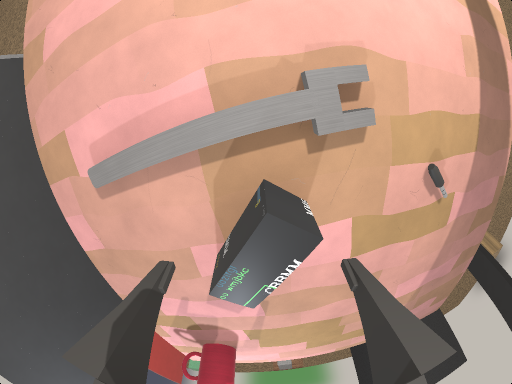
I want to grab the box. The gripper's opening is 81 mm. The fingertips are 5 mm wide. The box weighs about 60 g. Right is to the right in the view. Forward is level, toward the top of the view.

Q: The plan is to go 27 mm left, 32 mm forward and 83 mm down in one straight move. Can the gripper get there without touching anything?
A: No.
